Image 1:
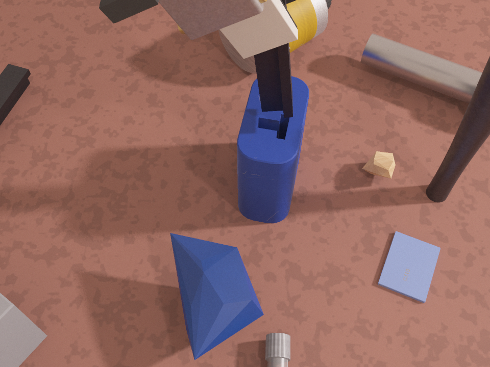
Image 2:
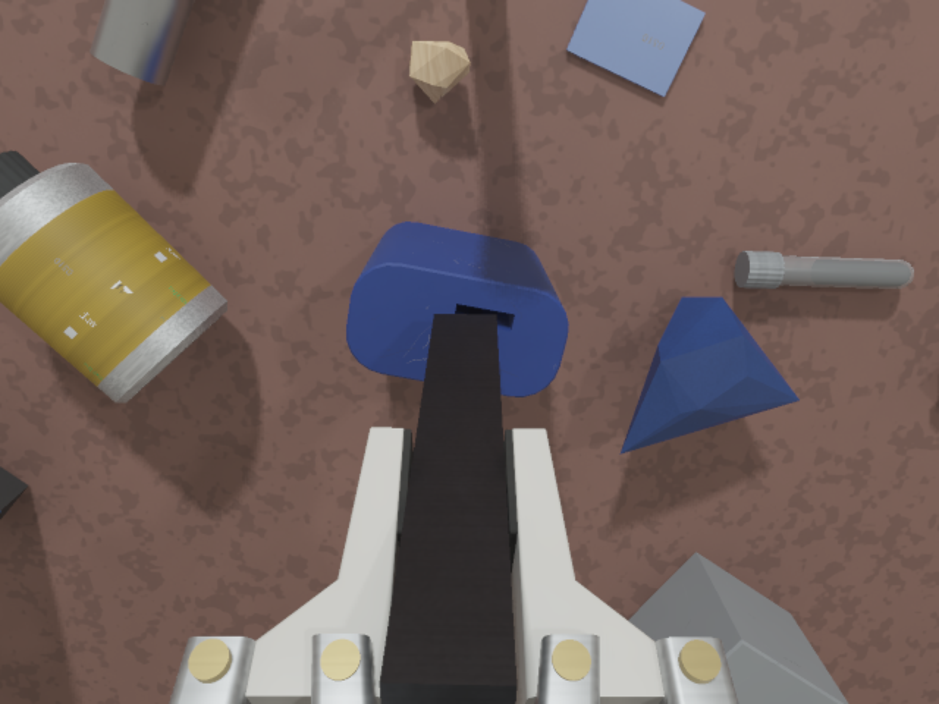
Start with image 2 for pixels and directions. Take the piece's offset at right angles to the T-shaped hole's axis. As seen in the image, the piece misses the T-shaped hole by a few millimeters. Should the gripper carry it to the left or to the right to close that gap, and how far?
To the right, 3.6 mm

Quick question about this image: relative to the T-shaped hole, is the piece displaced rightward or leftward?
It's displaced leftward.

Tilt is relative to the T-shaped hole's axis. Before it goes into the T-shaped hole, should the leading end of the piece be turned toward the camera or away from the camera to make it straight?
away

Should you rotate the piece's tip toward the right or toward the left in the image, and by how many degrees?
Toward the left, 2°

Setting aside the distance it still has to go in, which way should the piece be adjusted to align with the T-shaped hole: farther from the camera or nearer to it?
Farther

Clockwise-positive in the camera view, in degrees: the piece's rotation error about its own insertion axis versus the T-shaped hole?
-10°

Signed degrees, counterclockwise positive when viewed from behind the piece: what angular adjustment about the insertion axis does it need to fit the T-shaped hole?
-10

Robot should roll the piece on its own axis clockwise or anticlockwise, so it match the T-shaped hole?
clockwise
